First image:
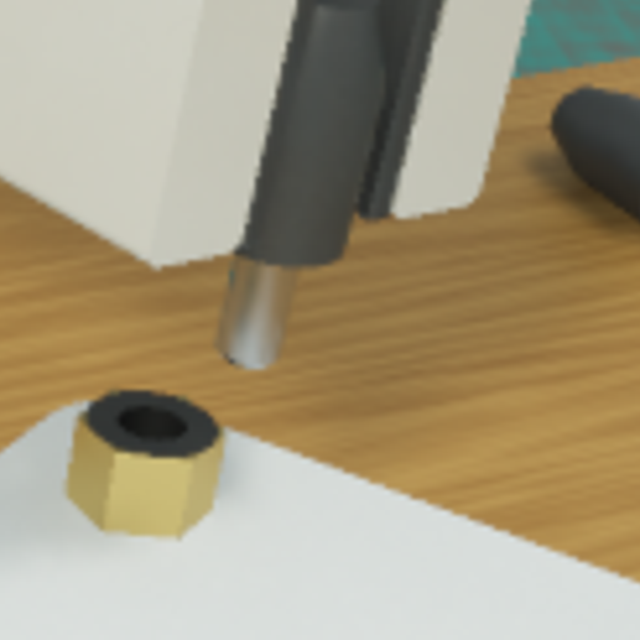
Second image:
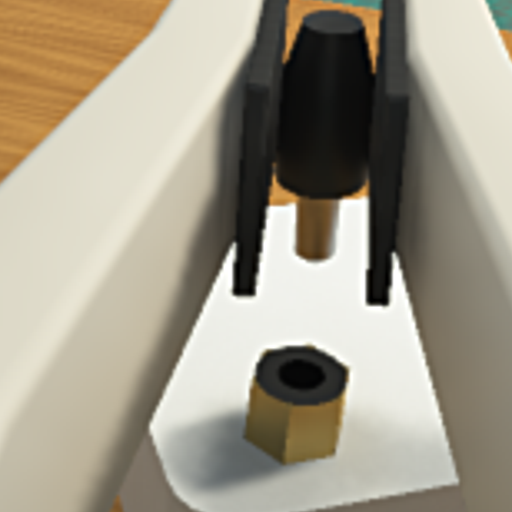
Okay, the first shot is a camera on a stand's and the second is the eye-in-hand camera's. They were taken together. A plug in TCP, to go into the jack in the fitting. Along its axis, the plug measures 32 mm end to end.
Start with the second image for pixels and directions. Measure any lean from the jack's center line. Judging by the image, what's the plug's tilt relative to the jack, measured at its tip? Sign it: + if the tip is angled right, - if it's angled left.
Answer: 3°
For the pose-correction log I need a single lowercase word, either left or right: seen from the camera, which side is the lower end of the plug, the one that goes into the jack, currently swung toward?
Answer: right
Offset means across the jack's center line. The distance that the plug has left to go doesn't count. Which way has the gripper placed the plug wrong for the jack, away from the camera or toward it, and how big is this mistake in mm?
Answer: Away from the camera, 9 mm.
